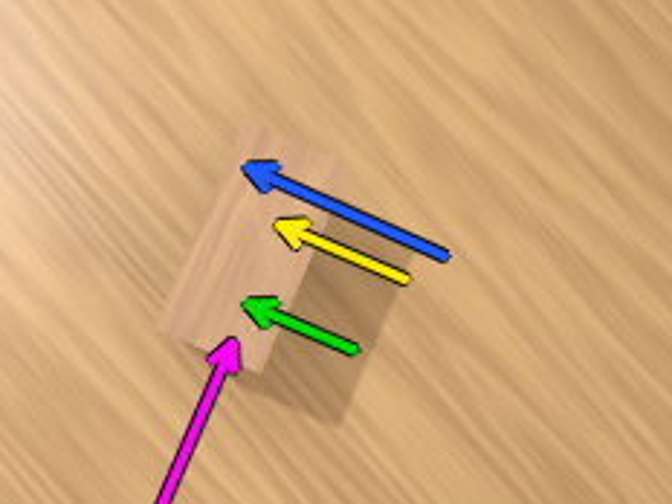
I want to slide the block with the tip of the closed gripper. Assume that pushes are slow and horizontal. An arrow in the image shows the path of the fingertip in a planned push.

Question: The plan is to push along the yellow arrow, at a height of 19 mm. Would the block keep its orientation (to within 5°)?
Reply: No.
